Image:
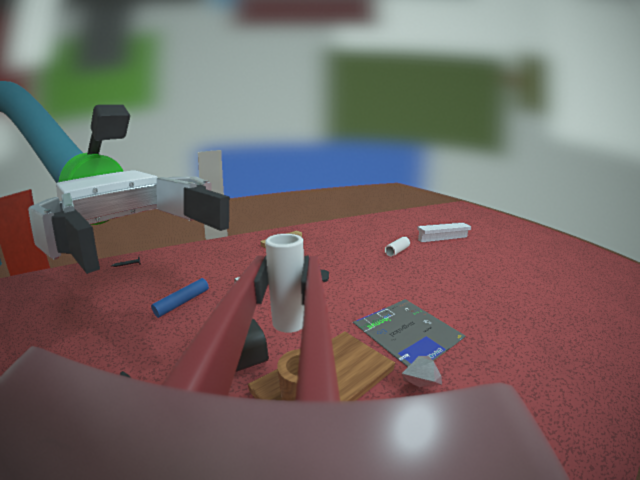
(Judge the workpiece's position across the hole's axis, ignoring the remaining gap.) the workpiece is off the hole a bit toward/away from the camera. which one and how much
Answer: away, 6.6 mm
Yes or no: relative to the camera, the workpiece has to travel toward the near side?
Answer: Yes
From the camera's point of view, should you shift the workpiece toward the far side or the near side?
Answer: The near side
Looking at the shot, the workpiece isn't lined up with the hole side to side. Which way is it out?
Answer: Left
